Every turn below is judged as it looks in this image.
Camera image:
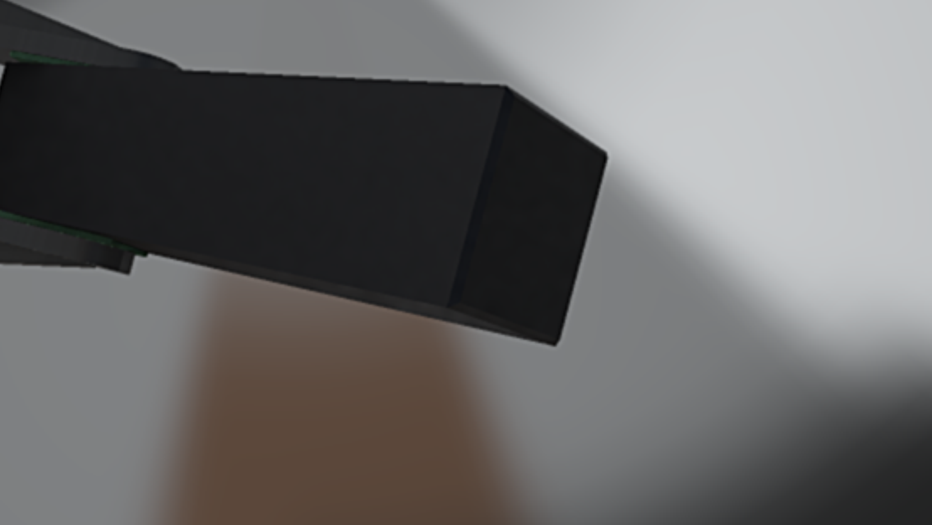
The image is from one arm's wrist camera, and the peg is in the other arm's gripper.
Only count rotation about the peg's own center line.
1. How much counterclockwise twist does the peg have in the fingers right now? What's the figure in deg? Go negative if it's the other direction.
0
